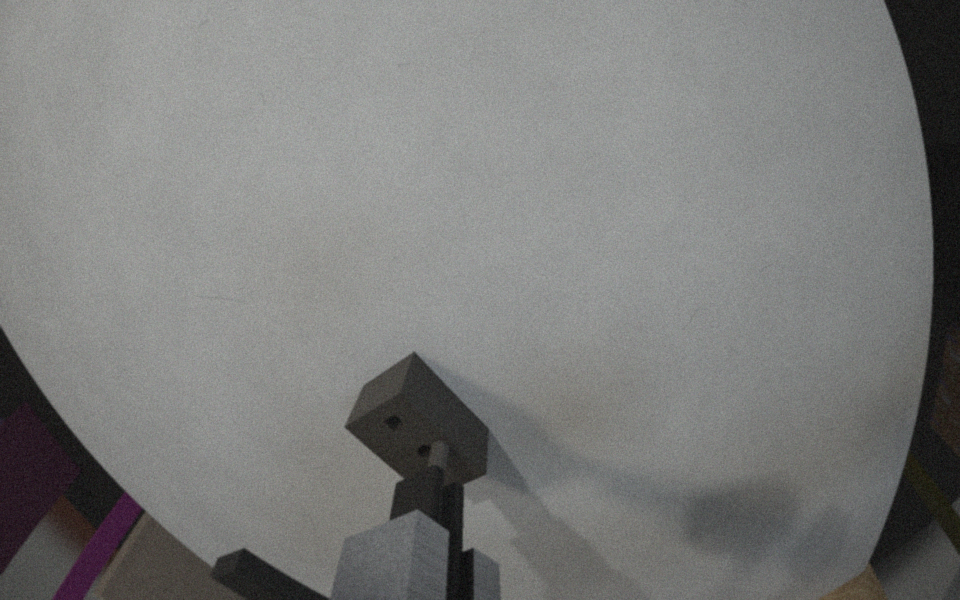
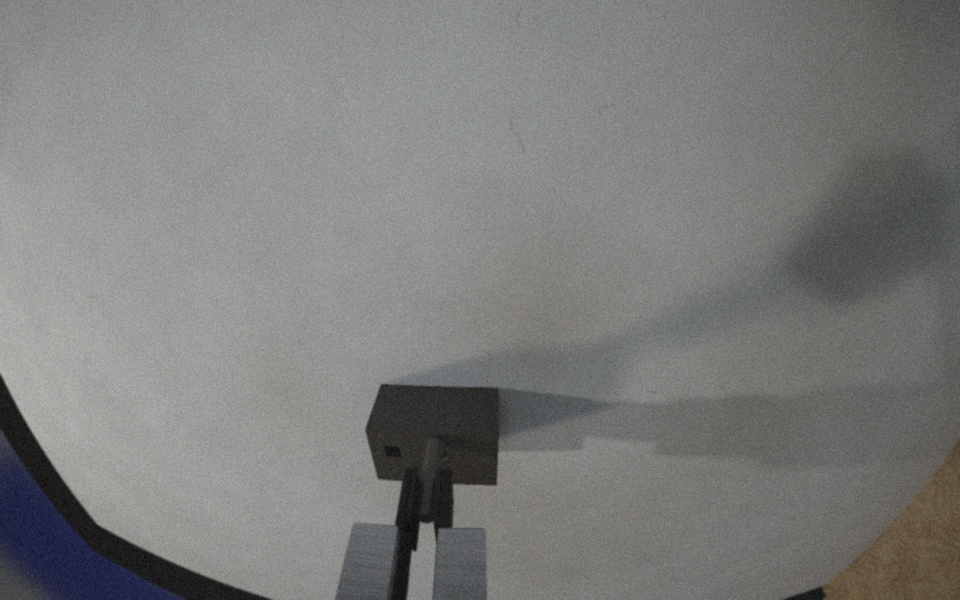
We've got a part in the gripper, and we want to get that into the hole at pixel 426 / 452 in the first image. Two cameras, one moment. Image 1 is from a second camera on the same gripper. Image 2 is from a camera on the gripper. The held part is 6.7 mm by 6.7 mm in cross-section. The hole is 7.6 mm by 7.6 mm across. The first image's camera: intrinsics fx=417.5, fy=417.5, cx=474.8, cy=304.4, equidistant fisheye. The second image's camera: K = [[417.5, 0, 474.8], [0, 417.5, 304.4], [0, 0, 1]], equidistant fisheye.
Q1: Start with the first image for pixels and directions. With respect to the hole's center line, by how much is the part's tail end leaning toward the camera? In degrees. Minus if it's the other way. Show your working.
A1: Tip at (440, 446)
10 mm back along its center line: (437, 464)
If it were straight, that would be at (437, 464)
The difference has a component of 0.3 px away from the camera
At about 1.73 px/mm, that's 0.3 / 1.73 = 0.2 mm
Its tail end leans asin(0.2 / 10) = 1° that way, so its tip points toward the camera
Answer: -1
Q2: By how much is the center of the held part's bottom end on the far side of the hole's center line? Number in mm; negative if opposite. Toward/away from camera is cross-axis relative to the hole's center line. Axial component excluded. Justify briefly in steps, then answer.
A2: The first image: tip at (440, 446), hole at (426, 452)
The second image: tip at (435, 443), hole at (438, 454)
Let g be the gap along the axis, d the offset away from the first image's camera, and s the offset to the right in the first image
s ≈ 5.0 mm
In the first image it looks -3.6 mm out along the axis: 0.72 g + 0.69 d - 0.01 s = -3.6
In the second image it looks -1.7 mm across the axis (right is positive): 0.77 d + 0.64 s = -1.7
Solving: g = 1.2 mm, d = -6.4 mm
Answer: -6.4
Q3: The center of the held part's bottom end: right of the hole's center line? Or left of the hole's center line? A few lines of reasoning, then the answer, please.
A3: Tip at (440, 446), hole at (426, 452)
Gap along the axis ≈ 1.2 mm
Pushed straight in, it lands at (440, 444)
Its miss has a component of 12.3 px right
Scale that way ≈ 2.48 px/mm
Offset = 12.3 / 2.48 = 5.0 mm
Answer: right
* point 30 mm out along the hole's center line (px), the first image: (414, 509)
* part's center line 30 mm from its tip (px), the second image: (427, 505)
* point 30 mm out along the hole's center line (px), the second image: (430, 514)
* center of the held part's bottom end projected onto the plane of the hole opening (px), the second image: (436, 441)
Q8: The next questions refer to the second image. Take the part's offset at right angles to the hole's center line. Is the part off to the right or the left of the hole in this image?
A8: The left
